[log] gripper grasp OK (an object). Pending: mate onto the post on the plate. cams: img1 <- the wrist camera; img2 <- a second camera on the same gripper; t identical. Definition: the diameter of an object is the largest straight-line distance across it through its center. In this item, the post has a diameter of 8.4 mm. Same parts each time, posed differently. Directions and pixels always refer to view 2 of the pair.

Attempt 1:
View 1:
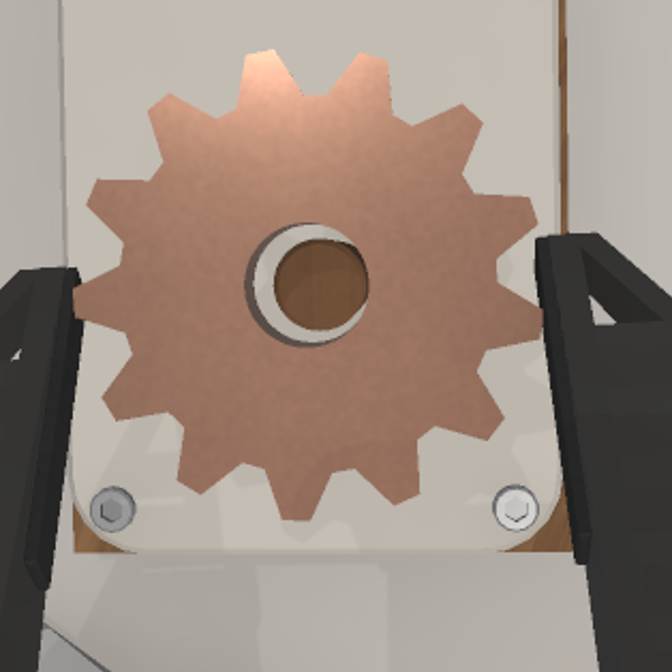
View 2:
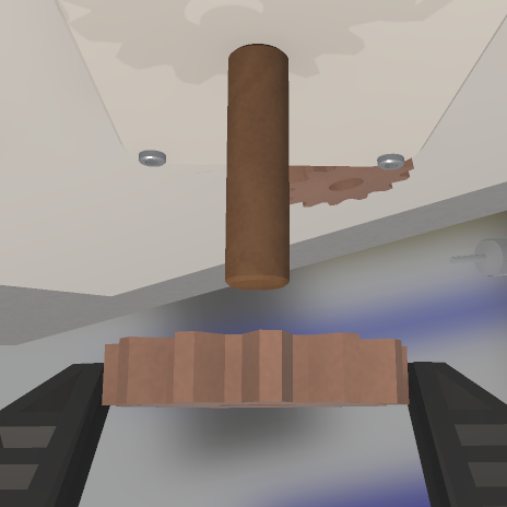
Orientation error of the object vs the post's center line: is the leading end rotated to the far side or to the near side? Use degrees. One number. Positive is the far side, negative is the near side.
0.0
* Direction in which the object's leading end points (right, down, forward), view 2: [0.00, -0.97, 0.22]

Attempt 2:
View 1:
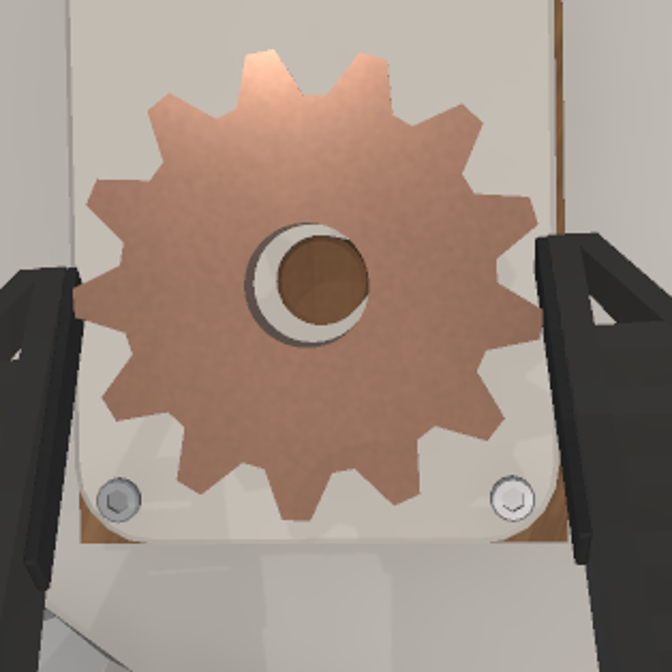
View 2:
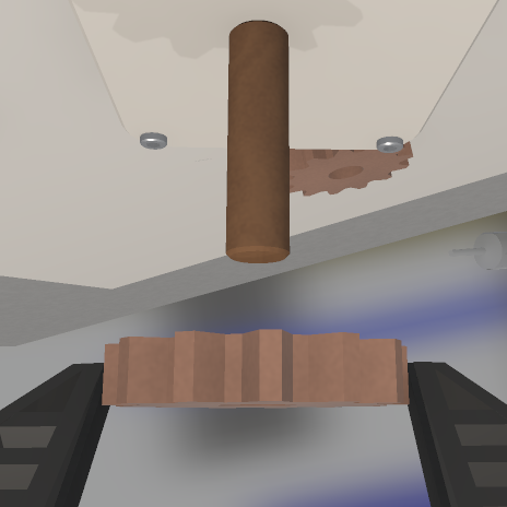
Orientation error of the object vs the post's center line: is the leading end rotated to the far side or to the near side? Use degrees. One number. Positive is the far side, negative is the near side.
0.0
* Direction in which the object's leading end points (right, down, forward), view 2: [0.00, -0.97, 0.23]
